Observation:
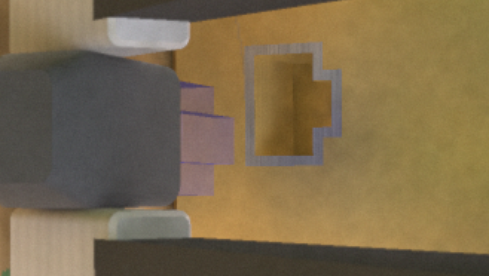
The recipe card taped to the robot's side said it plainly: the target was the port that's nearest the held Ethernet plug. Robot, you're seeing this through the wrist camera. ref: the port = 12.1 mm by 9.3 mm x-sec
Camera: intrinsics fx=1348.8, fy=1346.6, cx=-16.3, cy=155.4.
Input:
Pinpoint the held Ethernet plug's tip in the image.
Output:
x=186, y=141
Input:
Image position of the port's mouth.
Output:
x=283, y=104
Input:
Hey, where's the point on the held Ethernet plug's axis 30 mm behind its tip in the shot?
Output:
x=59, y=131
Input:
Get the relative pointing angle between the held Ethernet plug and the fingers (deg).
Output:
57°
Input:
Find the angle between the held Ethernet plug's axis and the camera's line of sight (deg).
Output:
22°
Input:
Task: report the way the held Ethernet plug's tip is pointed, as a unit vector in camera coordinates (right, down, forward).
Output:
[0.51, 0.02, 0.86]
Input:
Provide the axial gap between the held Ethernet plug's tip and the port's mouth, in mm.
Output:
18.8 mm
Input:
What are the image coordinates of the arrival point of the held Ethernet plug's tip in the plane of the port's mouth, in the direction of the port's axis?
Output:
x=245, y=144
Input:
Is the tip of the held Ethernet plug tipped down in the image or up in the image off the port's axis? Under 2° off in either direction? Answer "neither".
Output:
neither
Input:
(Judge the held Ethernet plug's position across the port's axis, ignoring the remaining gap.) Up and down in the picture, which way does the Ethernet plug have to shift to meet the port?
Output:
Up
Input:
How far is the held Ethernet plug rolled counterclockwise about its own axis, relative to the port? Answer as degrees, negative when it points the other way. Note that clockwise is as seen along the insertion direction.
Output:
0
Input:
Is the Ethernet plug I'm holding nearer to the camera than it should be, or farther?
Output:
It's farther than it should be.
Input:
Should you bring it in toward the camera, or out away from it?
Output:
In toward the camera
